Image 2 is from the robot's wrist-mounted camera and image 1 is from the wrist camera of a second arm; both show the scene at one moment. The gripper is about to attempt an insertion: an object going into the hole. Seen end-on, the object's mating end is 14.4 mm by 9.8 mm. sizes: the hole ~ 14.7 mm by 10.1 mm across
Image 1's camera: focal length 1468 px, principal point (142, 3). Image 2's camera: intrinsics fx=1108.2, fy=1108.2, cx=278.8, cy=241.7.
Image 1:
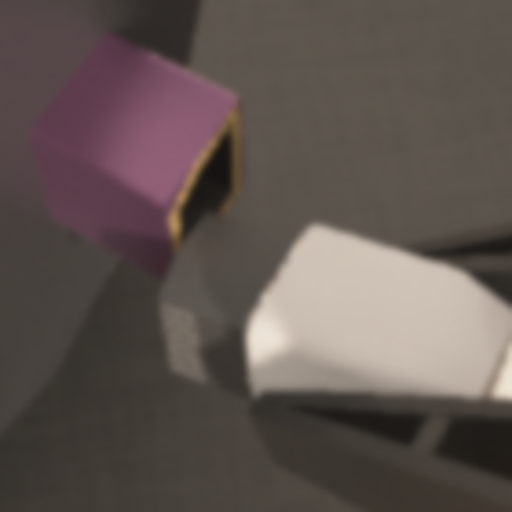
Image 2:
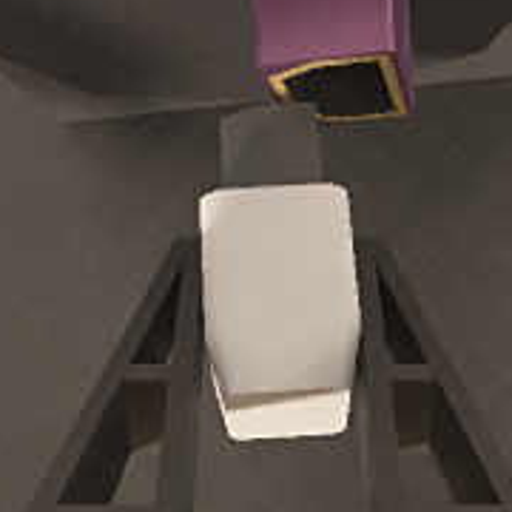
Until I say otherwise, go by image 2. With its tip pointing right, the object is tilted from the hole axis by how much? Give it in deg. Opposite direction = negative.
-3

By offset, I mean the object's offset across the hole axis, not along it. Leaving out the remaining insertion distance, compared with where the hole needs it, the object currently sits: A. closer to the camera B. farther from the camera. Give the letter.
B

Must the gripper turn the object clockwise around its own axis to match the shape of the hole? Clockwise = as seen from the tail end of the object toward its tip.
No

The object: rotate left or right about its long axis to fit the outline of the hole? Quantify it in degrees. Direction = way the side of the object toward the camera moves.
Left, 13°

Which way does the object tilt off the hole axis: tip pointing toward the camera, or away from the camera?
Away

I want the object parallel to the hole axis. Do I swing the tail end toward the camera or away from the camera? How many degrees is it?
Away, 12°

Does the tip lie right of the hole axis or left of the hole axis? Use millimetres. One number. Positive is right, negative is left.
-7.6
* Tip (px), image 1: (187, 297)
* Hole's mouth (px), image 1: (206, 195)
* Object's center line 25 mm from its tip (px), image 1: (434, 387)
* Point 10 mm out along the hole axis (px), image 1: (296, 243)
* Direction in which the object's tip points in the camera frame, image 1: [-0.85, -0.22, 0.47]
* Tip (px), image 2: (268, 140)
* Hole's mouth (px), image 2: (339, 92)
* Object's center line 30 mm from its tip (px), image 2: (286, 407)
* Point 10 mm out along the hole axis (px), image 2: (343, 185)
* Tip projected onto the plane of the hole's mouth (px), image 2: (268, 114)
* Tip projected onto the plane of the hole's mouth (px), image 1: (161, 283)

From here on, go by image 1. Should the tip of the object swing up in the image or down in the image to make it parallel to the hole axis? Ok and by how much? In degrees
Up, 9°

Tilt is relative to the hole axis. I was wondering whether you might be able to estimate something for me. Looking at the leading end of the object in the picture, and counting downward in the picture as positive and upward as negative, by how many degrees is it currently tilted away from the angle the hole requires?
+9°
